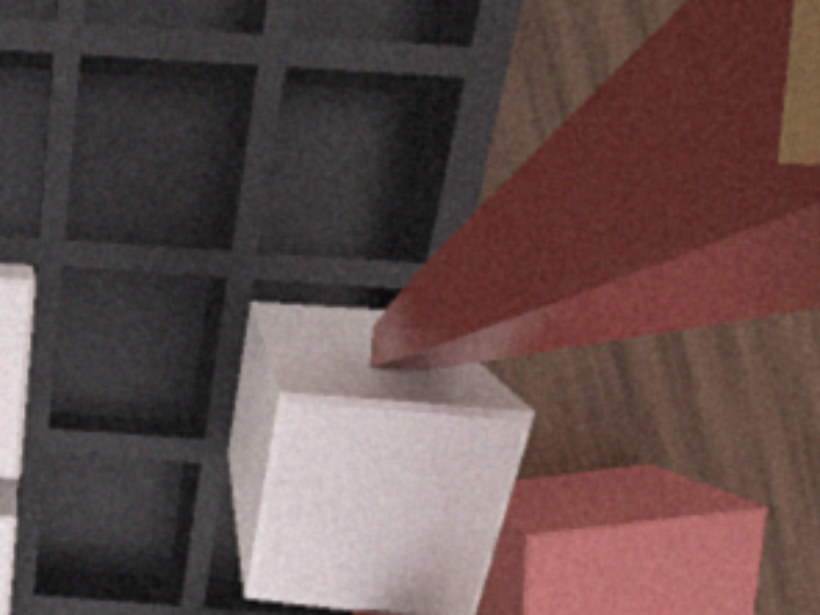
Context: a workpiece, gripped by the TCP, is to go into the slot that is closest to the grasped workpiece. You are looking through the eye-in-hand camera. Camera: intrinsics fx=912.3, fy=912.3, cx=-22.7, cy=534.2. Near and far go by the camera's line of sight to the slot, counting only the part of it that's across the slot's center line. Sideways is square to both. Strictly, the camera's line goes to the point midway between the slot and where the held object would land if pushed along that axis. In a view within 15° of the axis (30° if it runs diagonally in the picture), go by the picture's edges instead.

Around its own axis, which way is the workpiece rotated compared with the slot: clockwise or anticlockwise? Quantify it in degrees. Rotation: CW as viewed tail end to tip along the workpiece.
1 deg anticlockwise
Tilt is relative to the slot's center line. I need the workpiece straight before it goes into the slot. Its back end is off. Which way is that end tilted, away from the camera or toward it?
Toward the camera.
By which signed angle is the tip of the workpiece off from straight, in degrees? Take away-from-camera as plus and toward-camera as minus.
+6°
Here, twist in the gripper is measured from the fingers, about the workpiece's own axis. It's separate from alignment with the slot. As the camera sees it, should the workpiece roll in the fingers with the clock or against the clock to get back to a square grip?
against the clock
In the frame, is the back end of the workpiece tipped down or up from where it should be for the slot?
down
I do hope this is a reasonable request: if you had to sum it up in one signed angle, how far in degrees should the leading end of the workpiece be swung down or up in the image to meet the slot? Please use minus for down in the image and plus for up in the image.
-10°
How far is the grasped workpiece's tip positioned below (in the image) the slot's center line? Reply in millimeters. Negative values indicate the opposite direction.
2.7
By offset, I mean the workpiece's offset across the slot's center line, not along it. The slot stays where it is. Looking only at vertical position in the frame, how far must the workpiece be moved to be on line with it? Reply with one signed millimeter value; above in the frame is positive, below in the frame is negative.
+2.7 mm
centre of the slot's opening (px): (322, 368)
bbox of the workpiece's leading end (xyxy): [233, 306, 413, 460]
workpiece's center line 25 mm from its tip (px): (341, 432)
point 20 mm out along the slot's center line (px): (363, 386)
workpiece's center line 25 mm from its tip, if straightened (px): (373, 413)
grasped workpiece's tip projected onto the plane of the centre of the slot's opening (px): (313, 382)
